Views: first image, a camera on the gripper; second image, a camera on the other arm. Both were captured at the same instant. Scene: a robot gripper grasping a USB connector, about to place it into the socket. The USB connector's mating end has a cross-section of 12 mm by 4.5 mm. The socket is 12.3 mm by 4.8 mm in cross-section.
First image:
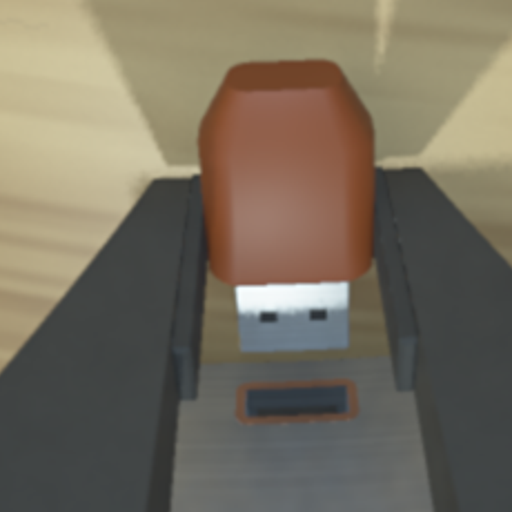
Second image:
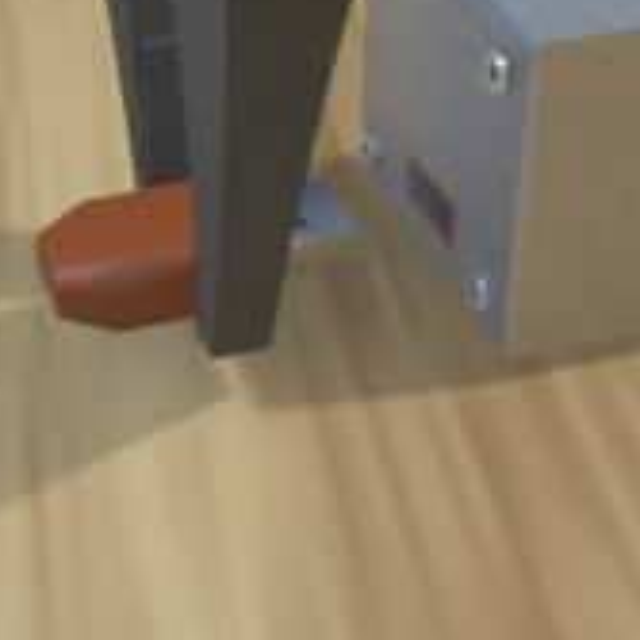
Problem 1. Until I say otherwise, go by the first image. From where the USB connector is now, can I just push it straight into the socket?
Yes. It's lined up and straight, so push it straight in.
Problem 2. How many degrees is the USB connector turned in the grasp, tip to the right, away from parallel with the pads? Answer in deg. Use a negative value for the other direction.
0
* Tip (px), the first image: (294, 338)
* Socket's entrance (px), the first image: (296, 401)
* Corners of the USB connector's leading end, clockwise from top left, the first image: (241, 326), (346, 322), (349, 349), (240, 353)
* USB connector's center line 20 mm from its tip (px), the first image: (288, 197)
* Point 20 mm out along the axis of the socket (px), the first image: (291, 279)
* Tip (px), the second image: (339, 218)
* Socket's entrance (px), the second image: (431, 200)
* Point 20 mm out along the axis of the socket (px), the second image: (264, 233)
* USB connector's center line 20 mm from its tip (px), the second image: (170, 251)
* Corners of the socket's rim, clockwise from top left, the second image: (410, 156), (454, 211), (451, 246), (409, 191)
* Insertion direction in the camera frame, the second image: [0.97, -0.19, 0.17]
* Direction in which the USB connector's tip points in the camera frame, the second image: [0.97, -0.19, 0.17]
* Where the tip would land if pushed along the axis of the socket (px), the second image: (431, 200)
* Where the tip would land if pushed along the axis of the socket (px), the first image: (296, 401)
